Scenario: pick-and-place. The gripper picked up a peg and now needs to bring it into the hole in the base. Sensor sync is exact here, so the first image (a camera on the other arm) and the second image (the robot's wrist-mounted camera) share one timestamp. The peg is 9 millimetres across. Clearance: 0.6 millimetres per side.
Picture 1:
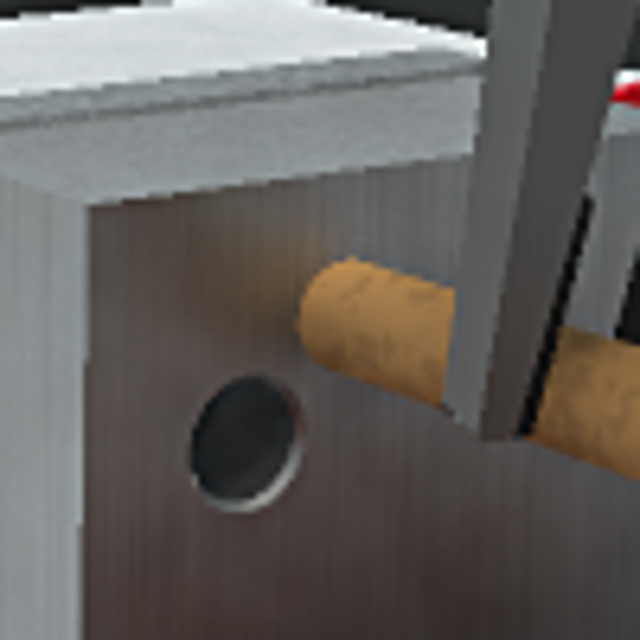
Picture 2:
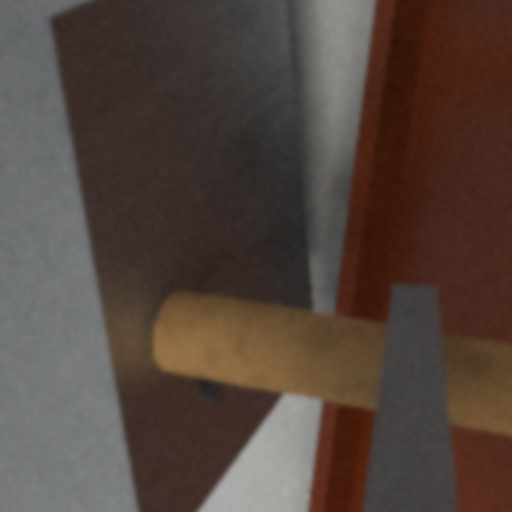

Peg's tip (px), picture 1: (345, 315)
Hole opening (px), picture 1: (247, 443)
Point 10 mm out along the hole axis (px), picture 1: (326, 476)
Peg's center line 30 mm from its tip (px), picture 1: (594, 398)
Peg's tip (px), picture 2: (174, 330)
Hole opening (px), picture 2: (219, 356)
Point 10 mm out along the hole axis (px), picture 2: (296, 366)
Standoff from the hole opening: 0.4 mm
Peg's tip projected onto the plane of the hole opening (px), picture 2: (171, 330)
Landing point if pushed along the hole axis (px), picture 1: (342, 314)
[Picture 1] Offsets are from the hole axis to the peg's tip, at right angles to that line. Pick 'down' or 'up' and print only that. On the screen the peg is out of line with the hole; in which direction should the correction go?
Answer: down
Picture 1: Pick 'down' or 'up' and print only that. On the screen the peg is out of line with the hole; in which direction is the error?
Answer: up
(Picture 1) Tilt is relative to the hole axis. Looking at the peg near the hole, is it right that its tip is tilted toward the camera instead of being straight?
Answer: No
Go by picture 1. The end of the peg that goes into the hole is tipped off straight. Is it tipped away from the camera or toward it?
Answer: away
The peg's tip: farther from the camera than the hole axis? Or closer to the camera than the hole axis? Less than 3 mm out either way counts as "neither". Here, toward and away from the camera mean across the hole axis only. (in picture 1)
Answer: Farther
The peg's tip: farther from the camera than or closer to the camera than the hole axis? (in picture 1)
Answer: Farther
